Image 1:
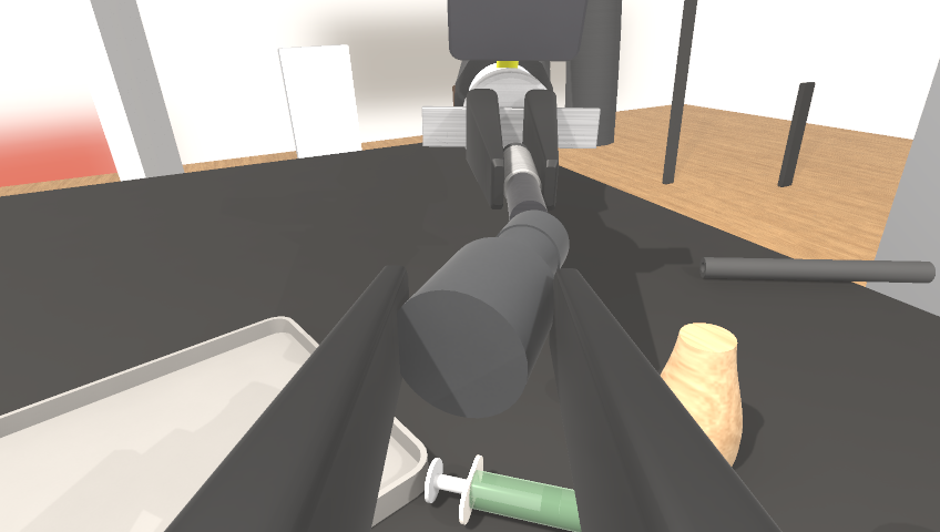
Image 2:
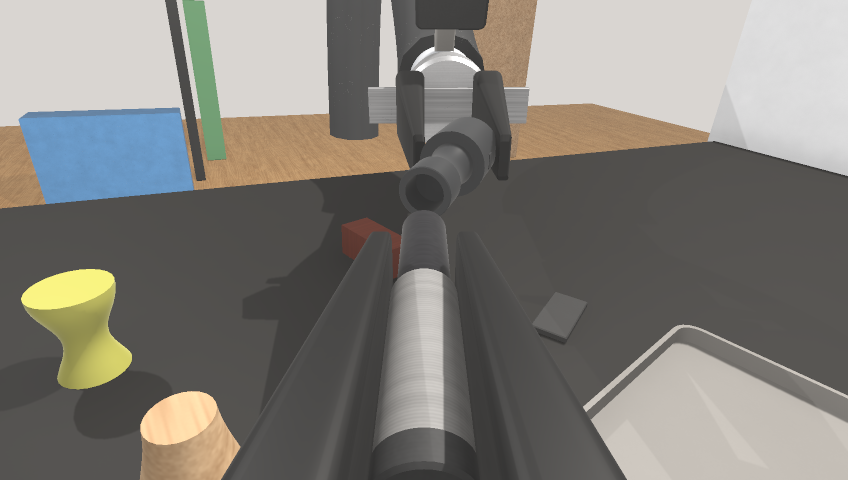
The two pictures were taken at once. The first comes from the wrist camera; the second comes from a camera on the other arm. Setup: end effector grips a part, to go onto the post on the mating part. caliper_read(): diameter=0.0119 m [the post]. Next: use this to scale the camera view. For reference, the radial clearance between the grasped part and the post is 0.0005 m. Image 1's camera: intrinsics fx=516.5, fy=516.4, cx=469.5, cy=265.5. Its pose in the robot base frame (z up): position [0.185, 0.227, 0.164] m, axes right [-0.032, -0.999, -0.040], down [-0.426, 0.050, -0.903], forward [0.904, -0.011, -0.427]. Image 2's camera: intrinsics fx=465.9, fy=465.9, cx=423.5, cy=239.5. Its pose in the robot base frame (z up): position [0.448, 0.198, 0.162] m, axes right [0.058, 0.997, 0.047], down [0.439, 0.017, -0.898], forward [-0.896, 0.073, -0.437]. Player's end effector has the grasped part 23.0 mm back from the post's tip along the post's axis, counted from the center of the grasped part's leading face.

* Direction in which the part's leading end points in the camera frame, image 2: [-0.33, 0.43, -0.84]
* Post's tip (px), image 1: (529, 219)
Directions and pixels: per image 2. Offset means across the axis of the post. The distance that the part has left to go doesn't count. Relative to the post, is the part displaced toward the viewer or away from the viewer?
Toward the viewer
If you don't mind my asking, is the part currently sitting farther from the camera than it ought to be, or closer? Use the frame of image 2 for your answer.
closer
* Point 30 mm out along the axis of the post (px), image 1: (538, 259)
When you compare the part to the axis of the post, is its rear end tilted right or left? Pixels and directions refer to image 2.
Right
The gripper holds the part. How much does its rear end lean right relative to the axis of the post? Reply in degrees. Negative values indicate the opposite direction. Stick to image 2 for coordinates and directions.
19
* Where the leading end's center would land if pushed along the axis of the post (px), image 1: (529, 213)
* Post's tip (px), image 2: (424, 230)
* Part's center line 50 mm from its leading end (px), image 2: (464, 151)
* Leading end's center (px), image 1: (536, 241)
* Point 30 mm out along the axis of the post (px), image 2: (424, 191)
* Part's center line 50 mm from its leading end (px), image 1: (468, 338)
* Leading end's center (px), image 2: (424, 193)
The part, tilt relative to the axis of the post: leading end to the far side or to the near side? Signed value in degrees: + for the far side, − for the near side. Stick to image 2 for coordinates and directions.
0
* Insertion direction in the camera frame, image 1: [0.03, -0.42, 0.91]
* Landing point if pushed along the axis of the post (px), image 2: (424, 223)
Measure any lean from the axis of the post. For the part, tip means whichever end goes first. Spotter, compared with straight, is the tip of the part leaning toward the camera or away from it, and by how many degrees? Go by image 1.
Away from the camera, 6°
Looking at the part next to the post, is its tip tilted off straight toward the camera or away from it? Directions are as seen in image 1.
Its tip is tilted off away from the camera.
